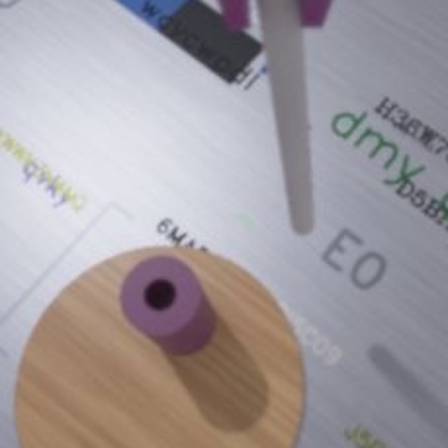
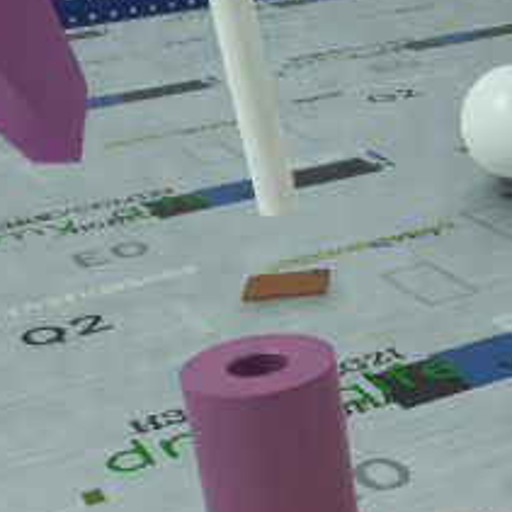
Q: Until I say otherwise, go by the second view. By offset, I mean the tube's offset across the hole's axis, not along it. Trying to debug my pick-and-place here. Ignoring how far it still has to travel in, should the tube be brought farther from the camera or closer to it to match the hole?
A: Closer
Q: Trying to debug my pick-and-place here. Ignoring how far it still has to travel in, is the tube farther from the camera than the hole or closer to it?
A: Farther
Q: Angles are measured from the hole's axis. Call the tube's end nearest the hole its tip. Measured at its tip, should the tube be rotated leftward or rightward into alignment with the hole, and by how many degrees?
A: Leftward, 4°
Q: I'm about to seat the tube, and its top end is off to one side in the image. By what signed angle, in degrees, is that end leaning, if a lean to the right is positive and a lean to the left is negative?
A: -4°
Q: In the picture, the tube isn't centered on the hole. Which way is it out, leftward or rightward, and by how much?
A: Rightward, 7.2 mm
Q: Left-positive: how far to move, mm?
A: 7.2 mm
